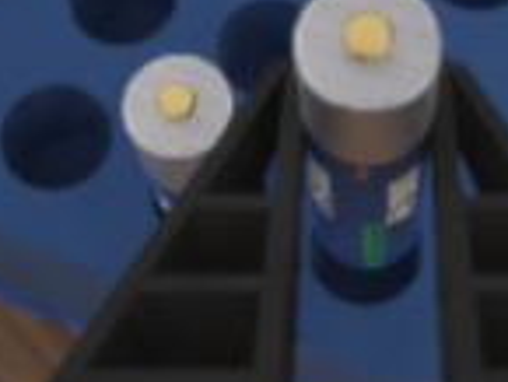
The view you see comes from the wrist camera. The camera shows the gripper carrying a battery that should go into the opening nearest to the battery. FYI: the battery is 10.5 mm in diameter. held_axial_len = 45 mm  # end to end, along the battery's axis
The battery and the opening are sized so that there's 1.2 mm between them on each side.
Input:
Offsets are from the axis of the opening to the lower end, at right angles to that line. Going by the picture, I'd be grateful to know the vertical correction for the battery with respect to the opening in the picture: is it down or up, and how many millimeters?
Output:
Up, 1.2 mm

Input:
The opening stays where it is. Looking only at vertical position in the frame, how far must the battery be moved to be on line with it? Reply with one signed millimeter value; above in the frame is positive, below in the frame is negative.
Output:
+1.2 mm
